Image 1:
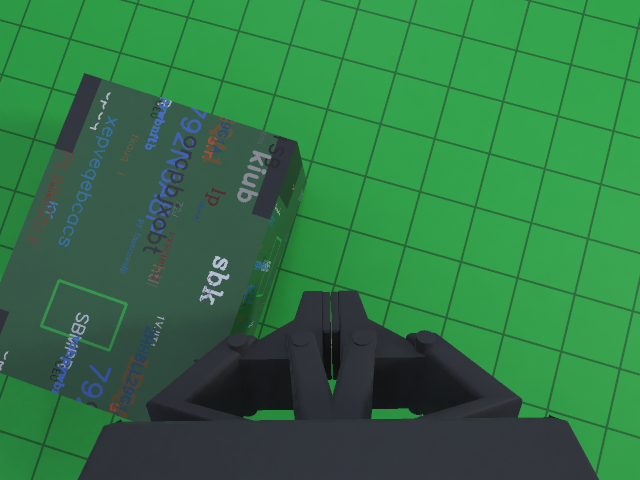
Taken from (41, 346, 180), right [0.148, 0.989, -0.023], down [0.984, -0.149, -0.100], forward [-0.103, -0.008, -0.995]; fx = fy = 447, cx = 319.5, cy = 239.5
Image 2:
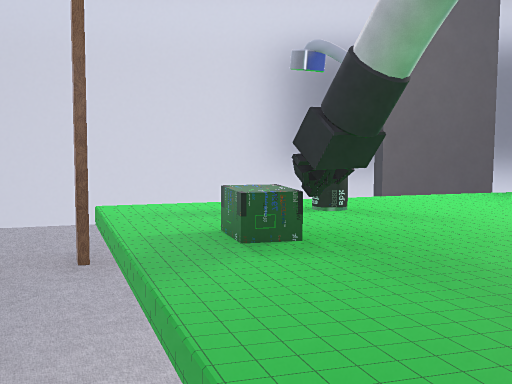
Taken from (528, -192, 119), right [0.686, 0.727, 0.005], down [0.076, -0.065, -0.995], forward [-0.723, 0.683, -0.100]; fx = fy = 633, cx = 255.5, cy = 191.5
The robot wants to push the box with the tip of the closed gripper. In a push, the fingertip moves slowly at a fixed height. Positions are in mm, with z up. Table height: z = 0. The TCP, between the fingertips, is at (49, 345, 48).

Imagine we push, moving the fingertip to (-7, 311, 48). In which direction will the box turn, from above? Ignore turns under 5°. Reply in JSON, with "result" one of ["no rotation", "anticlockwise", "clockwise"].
{"result": "anticlockwise"}

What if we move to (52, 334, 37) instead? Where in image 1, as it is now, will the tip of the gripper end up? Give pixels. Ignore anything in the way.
(296, 327)

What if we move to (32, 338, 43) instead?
(298, 260)

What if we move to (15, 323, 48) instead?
(241, 212)

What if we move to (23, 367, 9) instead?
(377, 232)
